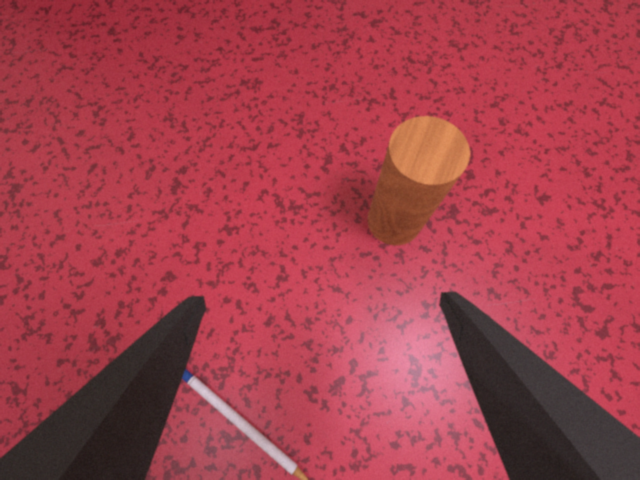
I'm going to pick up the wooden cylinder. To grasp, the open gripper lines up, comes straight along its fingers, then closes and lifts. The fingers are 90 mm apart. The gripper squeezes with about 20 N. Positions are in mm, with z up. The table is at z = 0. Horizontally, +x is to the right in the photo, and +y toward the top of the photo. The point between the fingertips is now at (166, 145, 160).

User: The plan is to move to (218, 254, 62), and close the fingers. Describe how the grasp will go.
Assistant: It's held firmly, and lifts cleanly.

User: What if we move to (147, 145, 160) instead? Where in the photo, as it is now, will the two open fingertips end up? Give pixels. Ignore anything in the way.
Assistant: (156, 303) and (390, 299)

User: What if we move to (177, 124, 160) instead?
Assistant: (230, 360) and (478, 356)
